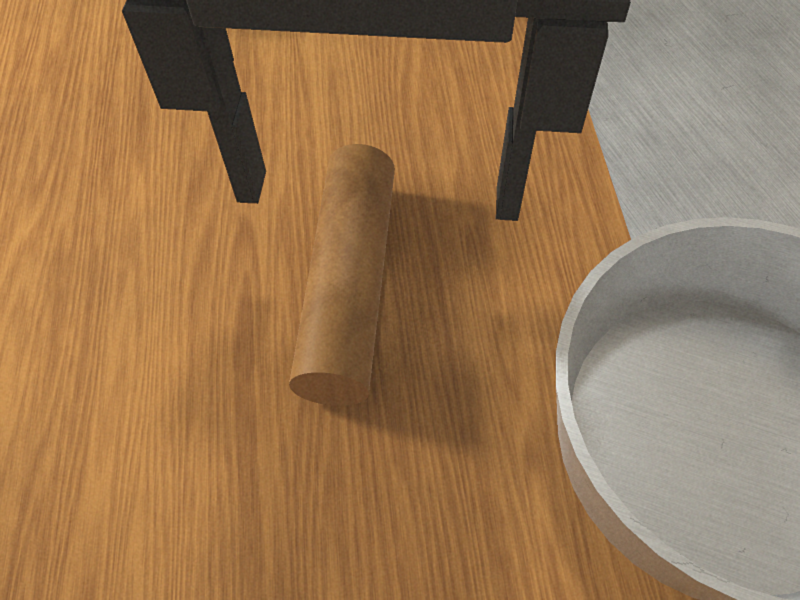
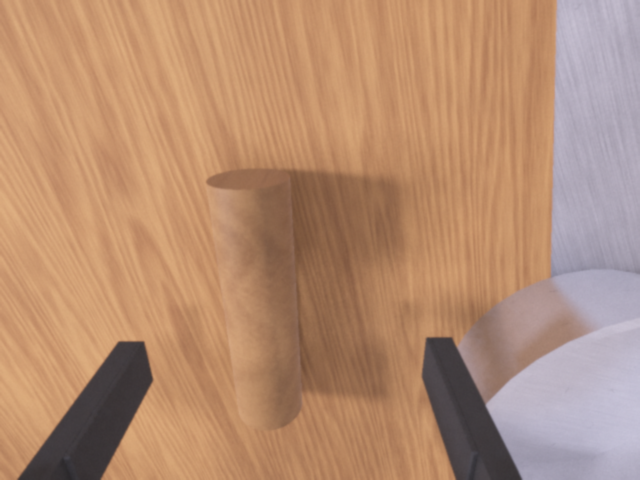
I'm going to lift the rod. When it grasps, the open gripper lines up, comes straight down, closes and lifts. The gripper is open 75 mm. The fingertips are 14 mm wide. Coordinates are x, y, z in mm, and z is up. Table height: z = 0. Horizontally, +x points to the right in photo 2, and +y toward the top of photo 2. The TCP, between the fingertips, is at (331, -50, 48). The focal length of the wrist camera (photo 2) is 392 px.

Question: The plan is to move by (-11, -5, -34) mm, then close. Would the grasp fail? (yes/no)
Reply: no

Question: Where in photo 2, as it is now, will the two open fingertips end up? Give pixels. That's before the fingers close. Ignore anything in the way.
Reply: (160, 305) and (368, 302)

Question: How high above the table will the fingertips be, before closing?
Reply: 14 mm
